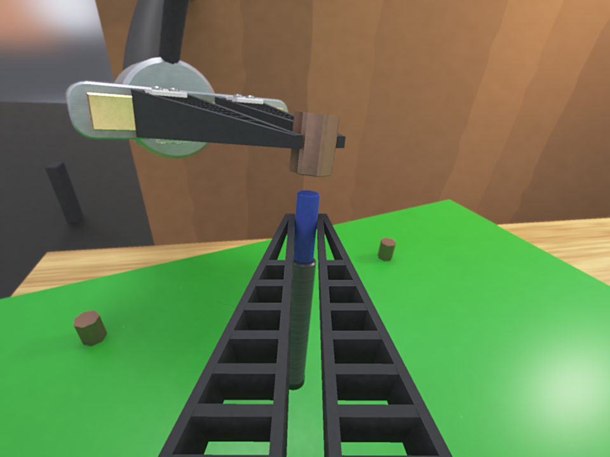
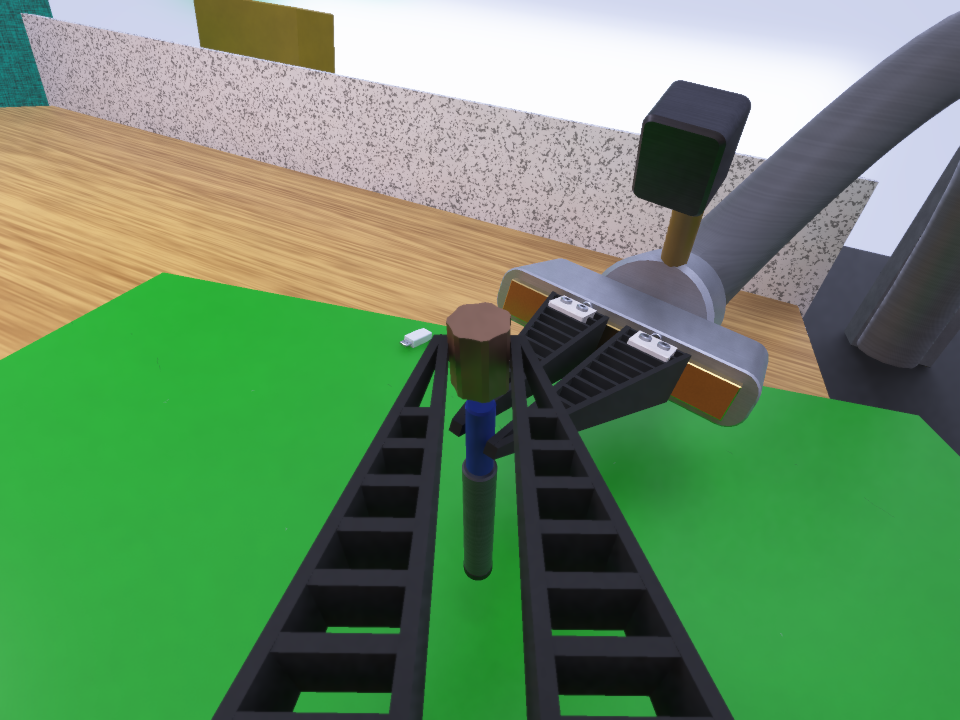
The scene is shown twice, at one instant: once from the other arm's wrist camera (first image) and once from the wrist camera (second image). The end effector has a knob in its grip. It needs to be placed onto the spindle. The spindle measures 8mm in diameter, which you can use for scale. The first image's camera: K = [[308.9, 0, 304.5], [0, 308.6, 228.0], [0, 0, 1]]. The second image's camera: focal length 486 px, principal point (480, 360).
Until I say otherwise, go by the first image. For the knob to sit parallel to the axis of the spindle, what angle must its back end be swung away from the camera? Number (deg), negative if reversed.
-1
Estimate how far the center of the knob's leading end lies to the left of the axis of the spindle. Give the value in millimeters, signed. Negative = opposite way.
-0.1
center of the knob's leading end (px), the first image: (310, 172)
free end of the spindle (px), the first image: (308, 192)
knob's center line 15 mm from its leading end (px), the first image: (315, 126)
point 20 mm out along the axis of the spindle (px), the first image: (313, 133)
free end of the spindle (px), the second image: (480, 403)
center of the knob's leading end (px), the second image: (480, 382)
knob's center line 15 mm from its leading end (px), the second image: (479, 334)
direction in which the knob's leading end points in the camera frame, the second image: [0.02, 0.76, 0.65]
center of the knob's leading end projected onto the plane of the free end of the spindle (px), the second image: (480, 403)
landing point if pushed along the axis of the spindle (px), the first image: (309, 192)
